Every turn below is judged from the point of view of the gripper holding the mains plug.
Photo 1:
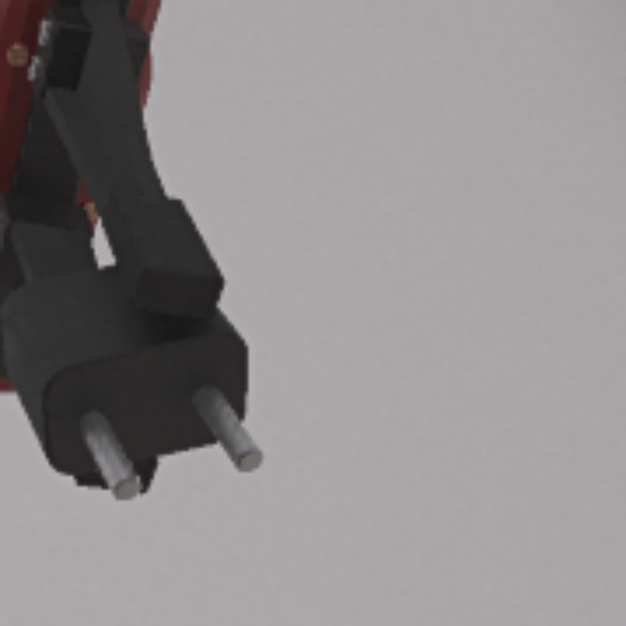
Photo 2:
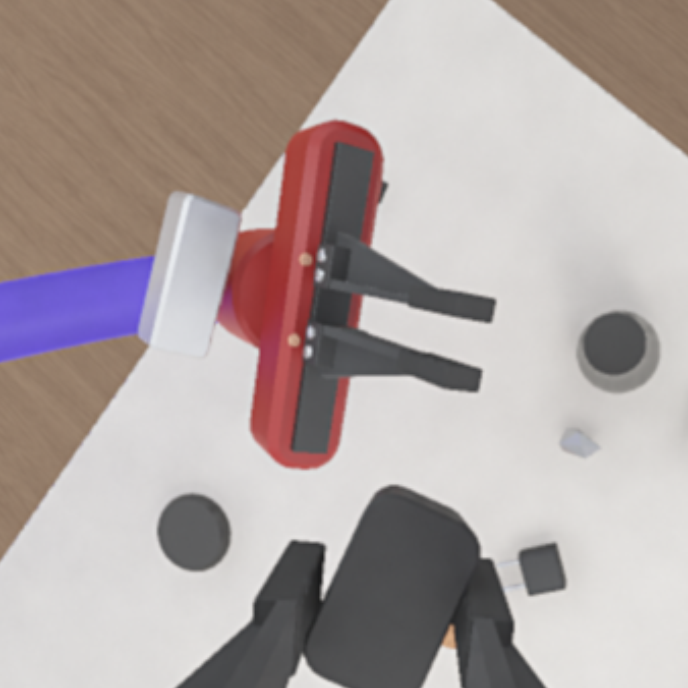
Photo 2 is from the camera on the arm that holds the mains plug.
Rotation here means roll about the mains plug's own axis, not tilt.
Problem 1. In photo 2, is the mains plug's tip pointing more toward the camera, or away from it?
away
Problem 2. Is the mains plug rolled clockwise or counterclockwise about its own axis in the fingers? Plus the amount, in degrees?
19° clockwise
